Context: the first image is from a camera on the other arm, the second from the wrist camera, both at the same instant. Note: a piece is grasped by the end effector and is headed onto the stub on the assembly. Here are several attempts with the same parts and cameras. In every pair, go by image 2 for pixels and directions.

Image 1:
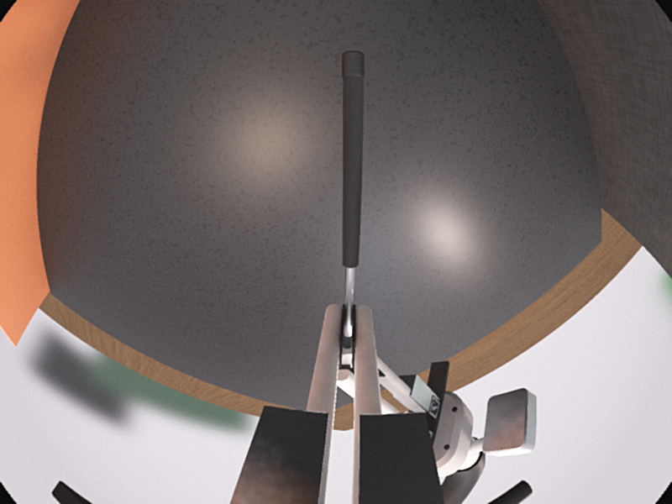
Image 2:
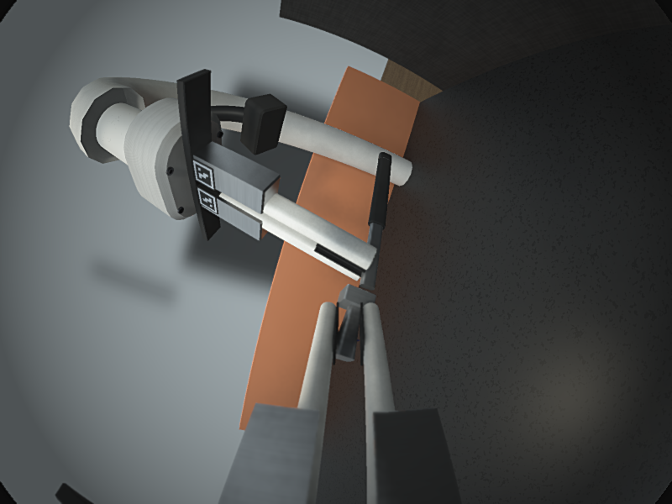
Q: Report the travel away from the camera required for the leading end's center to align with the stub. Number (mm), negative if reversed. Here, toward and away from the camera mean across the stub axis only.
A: 1.0
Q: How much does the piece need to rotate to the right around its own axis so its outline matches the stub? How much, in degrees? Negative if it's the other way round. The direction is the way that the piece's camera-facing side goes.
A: -4
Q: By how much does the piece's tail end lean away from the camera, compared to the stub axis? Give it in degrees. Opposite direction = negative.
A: -1
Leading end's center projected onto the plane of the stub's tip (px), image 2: (359,284)

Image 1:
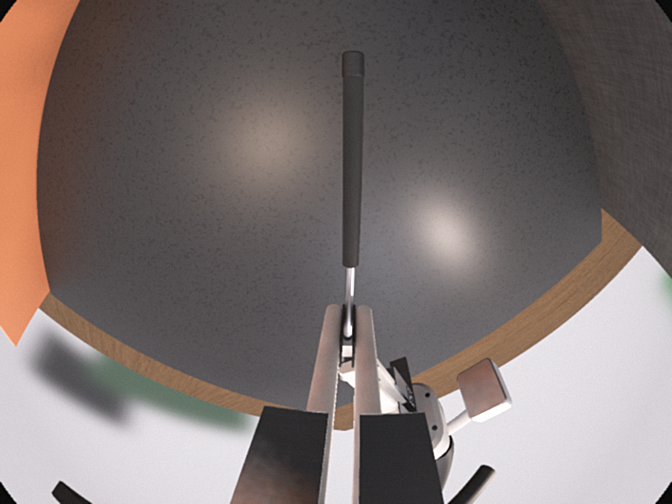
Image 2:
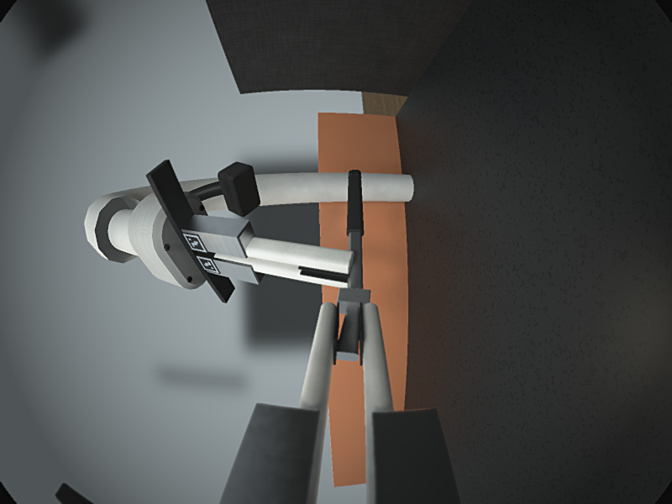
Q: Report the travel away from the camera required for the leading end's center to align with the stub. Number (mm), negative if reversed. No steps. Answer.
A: -0.1
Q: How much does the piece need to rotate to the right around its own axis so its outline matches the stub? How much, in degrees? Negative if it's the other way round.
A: 0
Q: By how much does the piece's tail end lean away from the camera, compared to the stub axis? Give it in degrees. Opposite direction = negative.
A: -2
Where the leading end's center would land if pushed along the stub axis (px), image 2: (355,289)

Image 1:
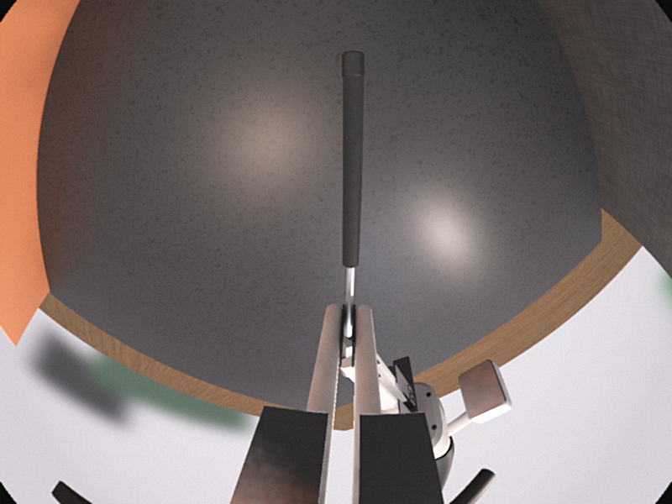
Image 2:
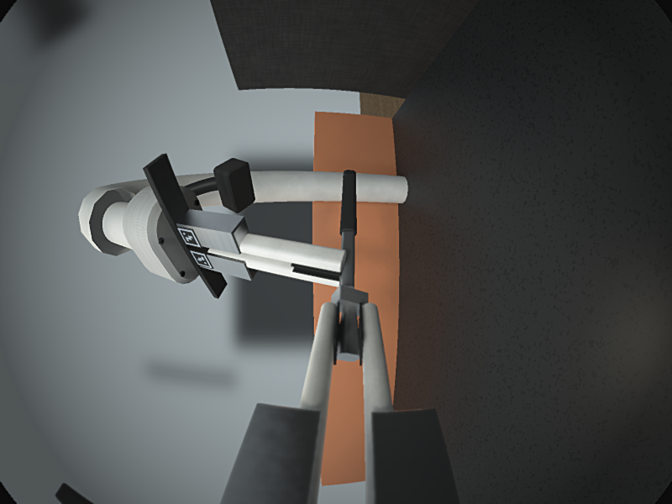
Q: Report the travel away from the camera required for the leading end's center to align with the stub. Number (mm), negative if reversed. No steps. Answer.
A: 1.3
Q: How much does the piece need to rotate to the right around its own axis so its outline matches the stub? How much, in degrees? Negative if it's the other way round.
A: -26
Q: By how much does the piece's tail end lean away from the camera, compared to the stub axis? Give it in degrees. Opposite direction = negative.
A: 0
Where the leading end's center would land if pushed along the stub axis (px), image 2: (349,286)

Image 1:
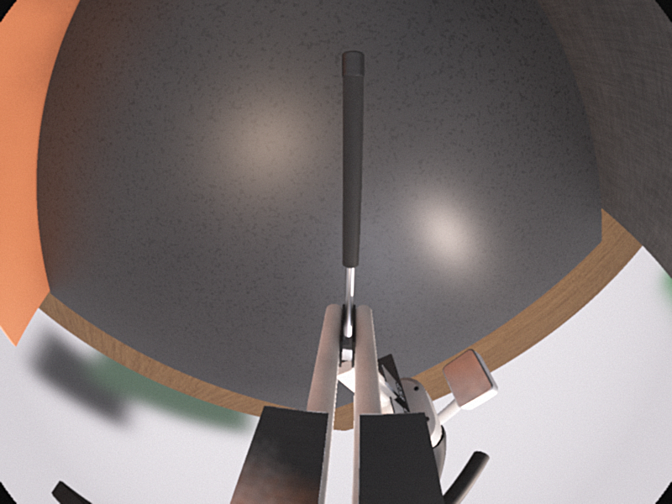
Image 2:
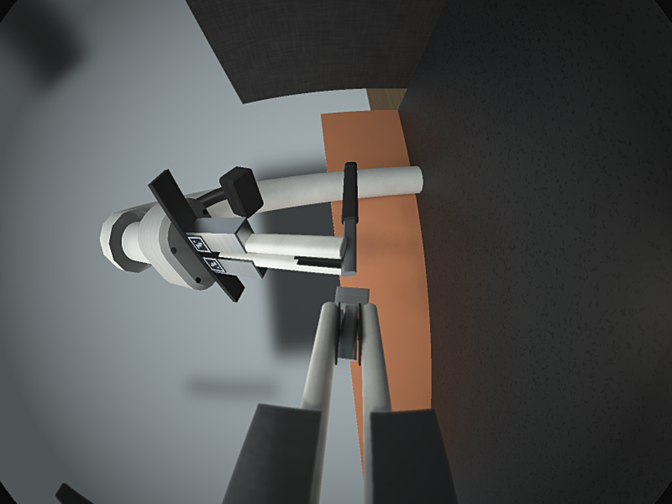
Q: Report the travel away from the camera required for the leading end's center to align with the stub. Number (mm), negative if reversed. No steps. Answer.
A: -1.0
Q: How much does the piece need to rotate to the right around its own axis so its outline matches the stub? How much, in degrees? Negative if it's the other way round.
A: -5
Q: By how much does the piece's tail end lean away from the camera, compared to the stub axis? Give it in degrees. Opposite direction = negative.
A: 15
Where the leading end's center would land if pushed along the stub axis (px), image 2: (353,275)

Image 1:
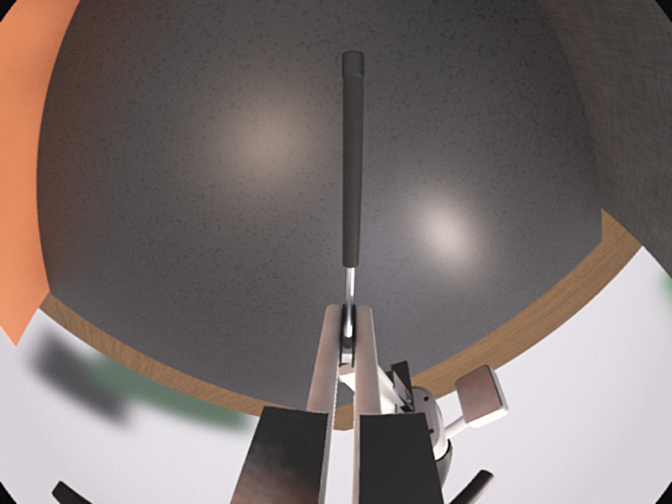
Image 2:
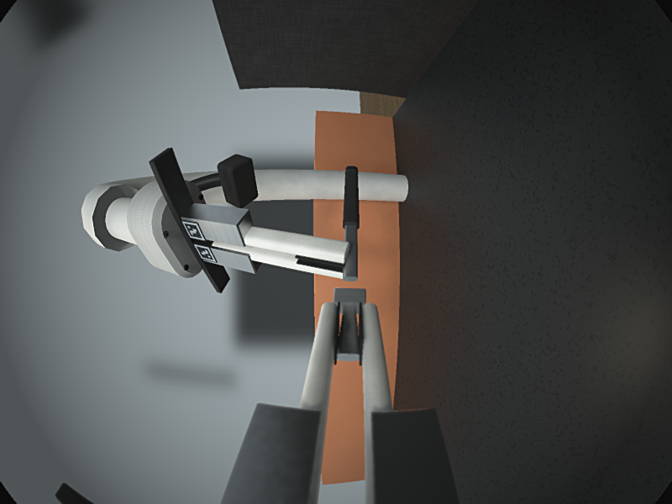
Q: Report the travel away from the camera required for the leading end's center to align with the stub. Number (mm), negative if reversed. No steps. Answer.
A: 0.0
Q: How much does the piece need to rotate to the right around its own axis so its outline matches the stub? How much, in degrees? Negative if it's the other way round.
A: 0
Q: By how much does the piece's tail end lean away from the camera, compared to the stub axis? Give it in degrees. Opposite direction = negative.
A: 0
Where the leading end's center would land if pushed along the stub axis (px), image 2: (350,279)

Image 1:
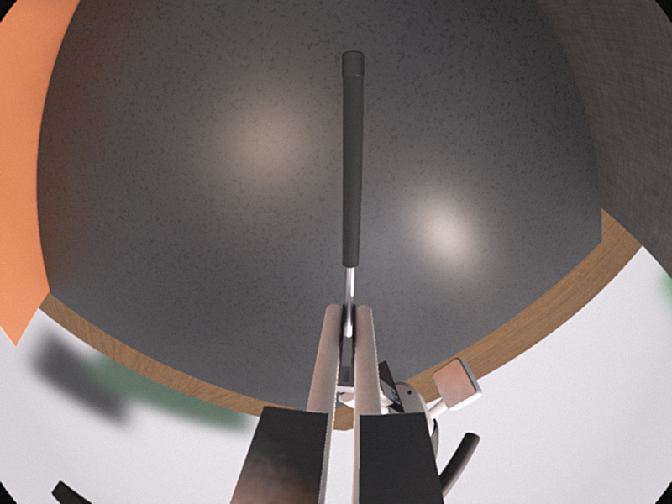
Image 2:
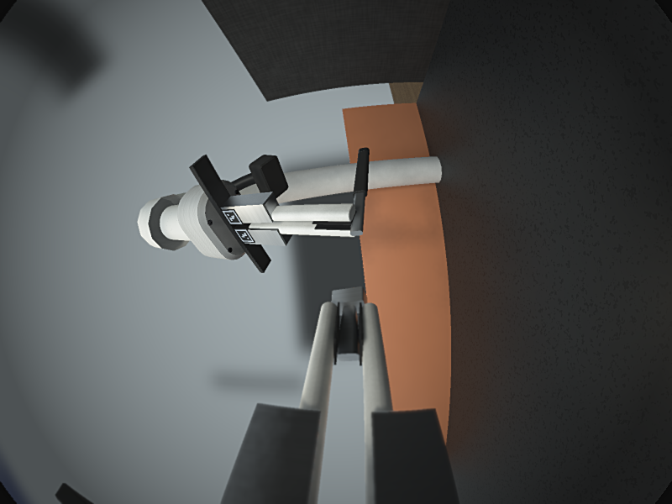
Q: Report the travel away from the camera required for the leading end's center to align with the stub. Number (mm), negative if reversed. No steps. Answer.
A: 0.0
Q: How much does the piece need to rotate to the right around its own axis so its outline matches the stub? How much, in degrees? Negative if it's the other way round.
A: 2
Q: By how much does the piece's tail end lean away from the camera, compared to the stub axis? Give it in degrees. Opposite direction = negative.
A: -1
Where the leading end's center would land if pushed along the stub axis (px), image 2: (356,233)
